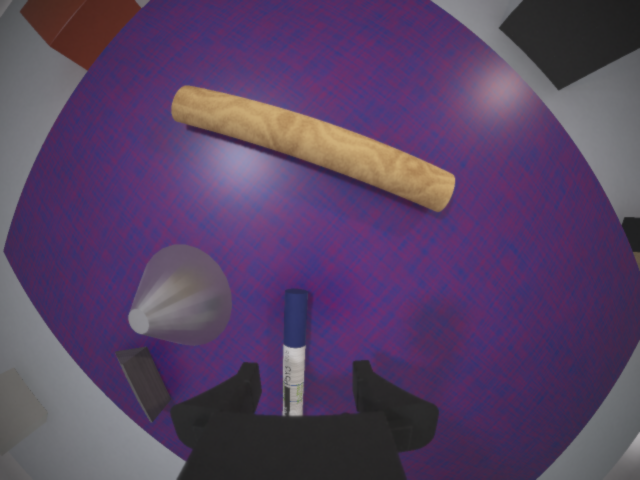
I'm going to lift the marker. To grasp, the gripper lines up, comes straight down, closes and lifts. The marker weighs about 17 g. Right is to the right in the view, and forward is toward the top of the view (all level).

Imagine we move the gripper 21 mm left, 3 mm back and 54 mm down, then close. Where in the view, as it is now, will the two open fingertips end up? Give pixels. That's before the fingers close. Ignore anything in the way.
(247, 343) and (315, 343)

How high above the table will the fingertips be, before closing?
8 mm

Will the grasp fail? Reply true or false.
false
